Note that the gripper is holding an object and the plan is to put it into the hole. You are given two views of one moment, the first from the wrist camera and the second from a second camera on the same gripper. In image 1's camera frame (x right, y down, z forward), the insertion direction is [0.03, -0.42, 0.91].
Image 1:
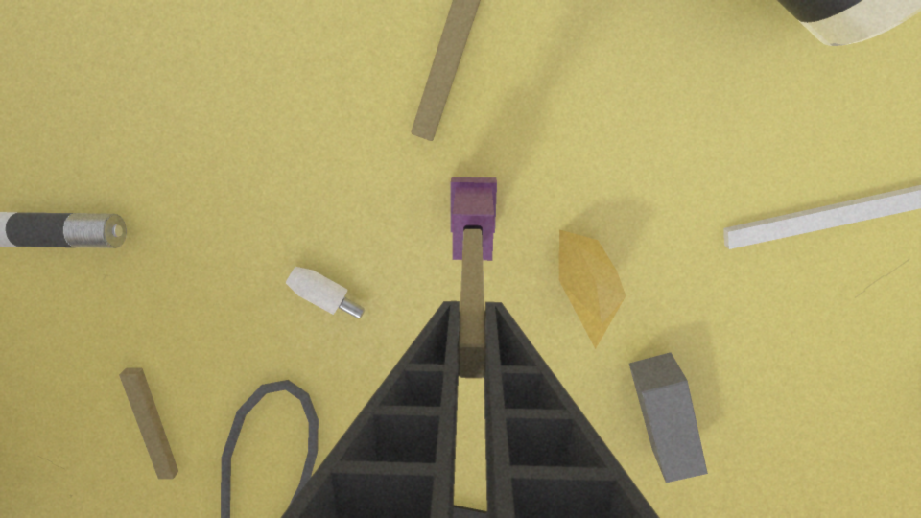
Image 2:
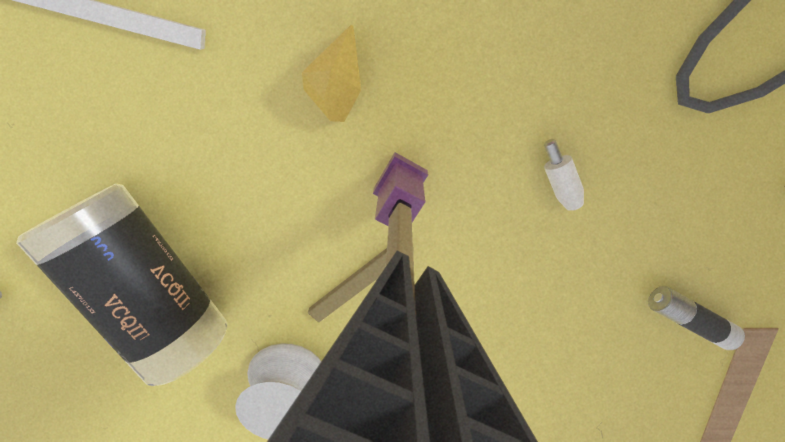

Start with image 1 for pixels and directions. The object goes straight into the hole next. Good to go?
Yes. It's lined up and straight, so slide it straight in.
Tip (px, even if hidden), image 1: [472, 241]
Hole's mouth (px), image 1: [472, 238]
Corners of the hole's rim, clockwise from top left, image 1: [463, 224], [482, 225], [482, 251], [463, 250]
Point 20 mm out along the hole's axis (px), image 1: [472, 263]
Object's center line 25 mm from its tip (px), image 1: [472, 274]
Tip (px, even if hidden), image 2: [400, 214]
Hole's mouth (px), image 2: [399, 211]
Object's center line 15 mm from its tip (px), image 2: [399, 230]
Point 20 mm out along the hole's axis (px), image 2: [399, 233]
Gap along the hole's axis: 0.0027 m
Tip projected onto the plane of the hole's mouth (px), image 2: [400, 211]
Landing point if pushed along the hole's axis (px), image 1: [472, 238]
